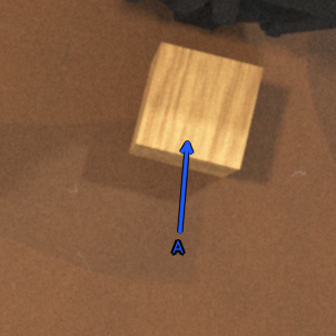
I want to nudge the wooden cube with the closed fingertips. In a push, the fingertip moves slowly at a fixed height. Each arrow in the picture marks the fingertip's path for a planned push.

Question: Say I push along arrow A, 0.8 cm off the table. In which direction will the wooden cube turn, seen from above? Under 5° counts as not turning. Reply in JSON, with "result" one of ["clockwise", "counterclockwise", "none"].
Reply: {"result": "none"}
